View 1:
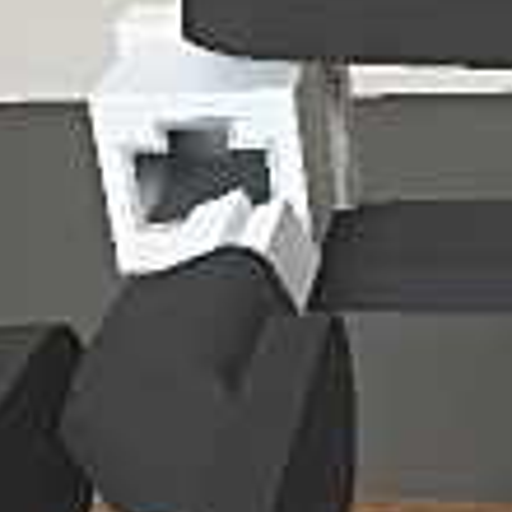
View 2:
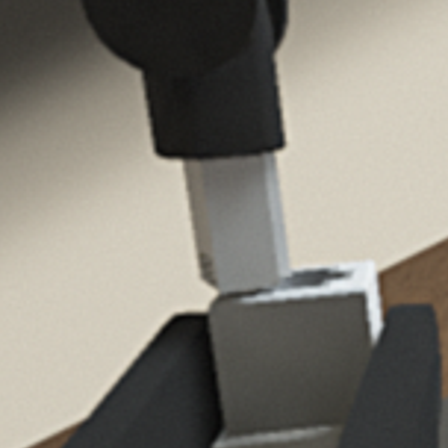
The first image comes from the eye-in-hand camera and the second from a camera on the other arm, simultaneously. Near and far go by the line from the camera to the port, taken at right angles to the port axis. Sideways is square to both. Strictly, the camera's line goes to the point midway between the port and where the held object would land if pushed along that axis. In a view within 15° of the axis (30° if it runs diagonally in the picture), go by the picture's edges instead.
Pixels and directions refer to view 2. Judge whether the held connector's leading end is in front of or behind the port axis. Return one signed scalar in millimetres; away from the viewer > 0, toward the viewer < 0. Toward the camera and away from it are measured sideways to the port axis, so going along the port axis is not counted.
-2.3

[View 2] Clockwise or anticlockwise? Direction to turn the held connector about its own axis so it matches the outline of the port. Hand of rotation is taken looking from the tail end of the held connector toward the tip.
Clockwise

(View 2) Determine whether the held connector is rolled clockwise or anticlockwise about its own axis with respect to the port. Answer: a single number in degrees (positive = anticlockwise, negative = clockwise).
+21
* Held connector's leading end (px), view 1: (248, 248)
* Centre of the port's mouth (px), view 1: (204, 185)
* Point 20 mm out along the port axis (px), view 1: (153, 282)
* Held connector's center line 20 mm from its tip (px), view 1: (204, 351)
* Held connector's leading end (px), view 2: (239, 283)
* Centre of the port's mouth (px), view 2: (297, 279)
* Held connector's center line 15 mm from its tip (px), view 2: (220, 154)
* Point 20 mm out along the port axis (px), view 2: (274, 111)
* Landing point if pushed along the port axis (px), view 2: (240, 289)
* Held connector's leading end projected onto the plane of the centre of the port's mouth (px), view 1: (249, 244)

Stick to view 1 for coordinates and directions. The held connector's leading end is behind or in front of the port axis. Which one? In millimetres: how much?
3.6 mm behind

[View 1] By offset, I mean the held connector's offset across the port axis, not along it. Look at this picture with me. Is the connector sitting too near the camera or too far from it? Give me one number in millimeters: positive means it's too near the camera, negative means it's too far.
-3.6 mm
